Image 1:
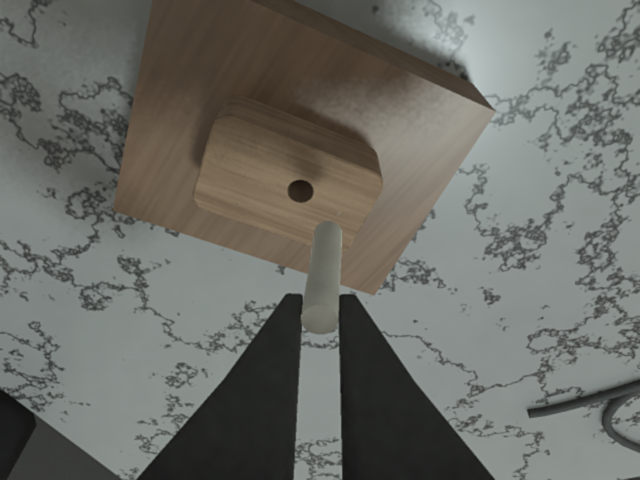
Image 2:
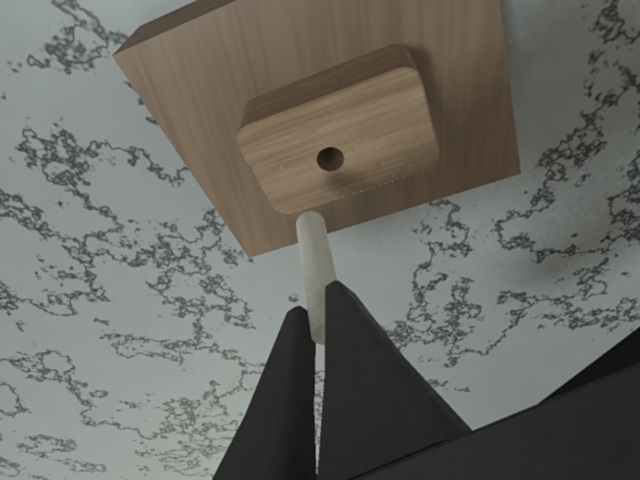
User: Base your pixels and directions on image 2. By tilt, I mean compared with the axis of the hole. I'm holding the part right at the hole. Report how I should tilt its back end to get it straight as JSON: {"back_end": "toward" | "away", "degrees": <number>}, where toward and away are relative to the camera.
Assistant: {"back_end": "toward", "degrees": 2}
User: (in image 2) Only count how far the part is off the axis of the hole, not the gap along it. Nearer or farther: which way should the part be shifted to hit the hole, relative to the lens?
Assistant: Nearer
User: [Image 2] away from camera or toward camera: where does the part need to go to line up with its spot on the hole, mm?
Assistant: toward camera, 6.7 mm
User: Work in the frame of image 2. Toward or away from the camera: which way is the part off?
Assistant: Away from the camera
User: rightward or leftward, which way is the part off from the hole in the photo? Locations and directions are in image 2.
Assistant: leftward
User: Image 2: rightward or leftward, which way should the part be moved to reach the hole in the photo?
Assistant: rightward
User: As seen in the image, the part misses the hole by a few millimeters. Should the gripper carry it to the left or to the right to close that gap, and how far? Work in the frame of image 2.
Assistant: To the right, 7.4 mm
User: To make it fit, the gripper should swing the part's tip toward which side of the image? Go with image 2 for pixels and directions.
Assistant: Right
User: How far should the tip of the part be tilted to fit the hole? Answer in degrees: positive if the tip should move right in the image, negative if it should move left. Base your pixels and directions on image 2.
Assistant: +6°
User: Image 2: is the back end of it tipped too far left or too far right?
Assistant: right
